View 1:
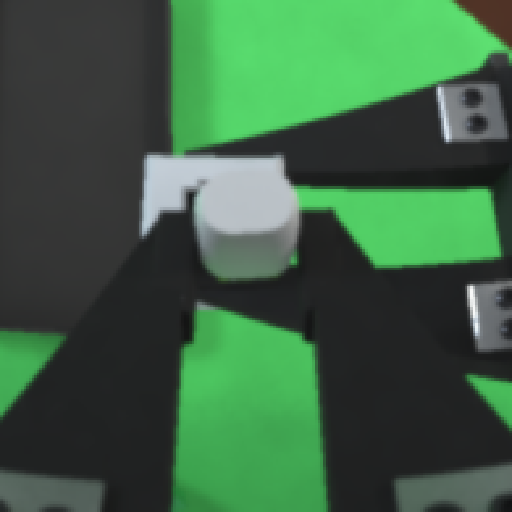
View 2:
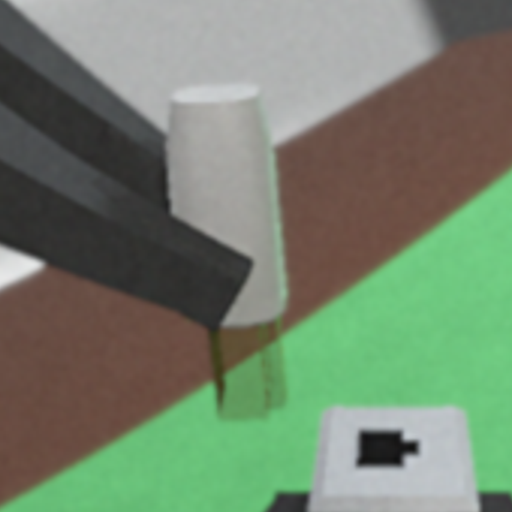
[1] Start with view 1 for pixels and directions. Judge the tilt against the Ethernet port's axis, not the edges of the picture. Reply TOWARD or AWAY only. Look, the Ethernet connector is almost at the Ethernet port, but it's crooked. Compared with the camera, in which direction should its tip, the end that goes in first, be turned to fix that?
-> TOWARD

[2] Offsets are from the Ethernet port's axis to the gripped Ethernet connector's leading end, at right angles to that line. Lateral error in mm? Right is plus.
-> 7.2 mm

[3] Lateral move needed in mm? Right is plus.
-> -7.2 mm

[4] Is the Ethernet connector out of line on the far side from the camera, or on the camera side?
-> On the camera side, 17.9 mm.

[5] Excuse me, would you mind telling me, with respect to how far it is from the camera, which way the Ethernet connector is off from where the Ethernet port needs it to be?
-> Too near the camera

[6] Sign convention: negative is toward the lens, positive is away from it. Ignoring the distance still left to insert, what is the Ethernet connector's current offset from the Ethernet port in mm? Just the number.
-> -17.9
